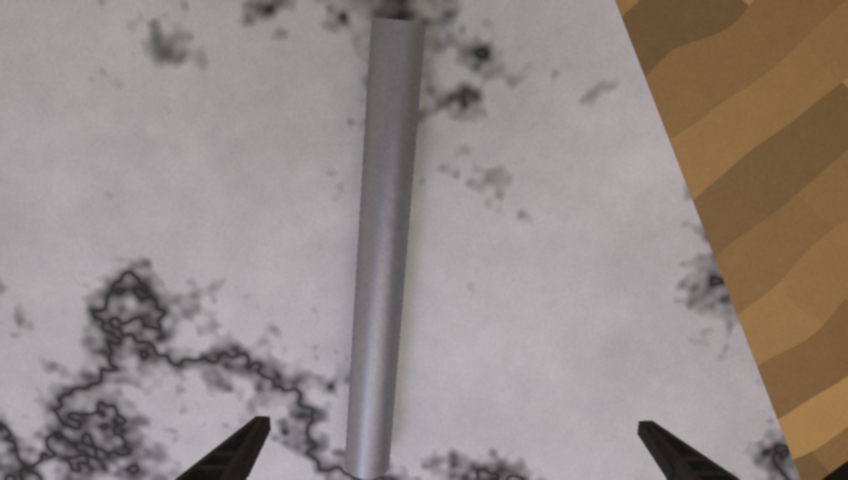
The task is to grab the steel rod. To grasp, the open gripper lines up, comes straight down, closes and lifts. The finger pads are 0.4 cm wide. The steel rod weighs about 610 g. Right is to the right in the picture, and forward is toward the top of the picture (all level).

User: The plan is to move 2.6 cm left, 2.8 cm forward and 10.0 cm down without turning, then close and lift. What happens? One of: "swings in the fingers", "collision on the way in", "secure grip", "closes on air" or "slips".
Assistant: secure grip

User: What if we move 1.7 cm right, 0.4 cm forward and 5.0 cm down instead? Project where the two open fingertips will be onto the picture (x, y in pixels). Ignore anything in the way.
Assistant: (352, 338) and (632, 341)

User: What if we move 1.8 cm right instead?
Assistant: (334, 422) and (701, 427)
